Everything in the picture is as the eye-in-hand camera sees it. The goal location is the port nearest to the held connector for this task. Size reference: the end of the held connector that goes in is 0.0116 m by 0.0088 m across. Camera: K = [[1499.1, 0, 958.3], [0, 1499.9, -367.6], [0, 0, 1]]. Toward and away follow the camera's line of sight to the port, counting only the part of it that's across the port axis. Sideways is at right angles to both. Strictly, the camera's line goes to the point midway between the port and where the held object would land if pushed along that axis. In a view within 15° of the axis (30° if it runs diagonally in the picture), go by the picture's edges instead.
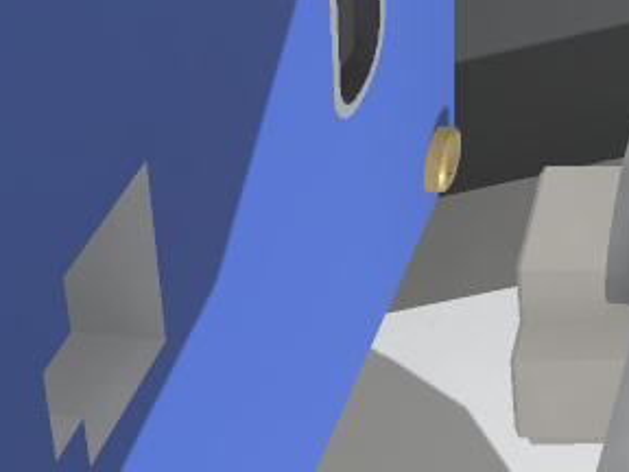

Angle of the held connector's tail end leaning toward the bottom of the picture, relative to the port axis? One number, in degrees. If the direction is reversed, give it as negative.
-6.1
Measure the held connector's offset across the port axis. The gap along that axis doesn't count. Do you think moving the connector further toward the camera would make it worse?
No
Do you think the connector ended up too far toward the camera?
No
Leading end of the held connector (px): [533, 304]
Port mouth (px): [118, 311]
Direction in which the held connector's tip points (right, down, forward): [-1.00, -0.04, -0.09]
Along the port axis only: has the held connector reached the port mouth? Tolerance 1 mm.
No
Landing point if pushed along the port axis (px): [148, 261]
